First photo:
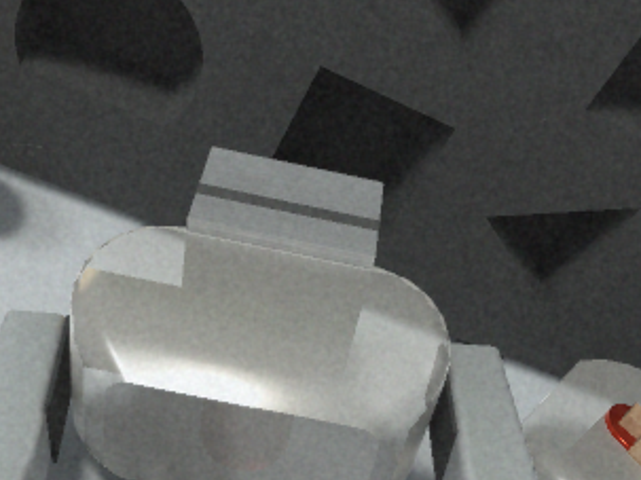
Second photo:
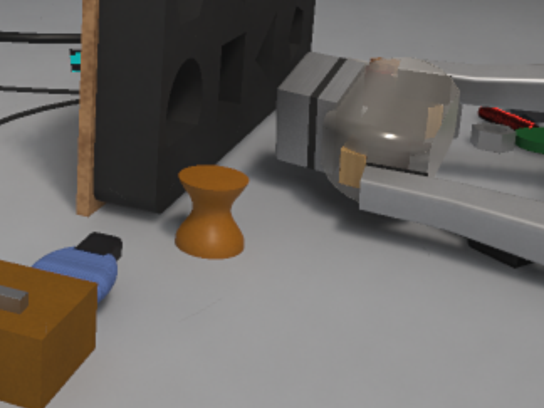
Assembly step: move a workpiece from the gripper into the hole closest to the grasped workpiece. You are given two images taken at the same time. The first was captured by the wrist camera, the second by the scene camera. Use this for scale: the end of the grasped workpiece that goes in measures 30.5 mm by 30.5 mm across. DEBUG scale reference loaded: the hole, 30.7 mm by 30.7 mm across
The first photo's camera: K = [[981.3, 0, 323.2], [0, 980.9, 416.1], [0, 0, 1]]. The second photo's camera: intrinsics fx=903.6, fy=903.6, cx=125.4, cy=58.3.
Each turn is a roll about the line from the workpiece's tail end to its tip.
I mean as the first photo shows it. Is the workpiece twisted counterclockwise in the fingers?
no
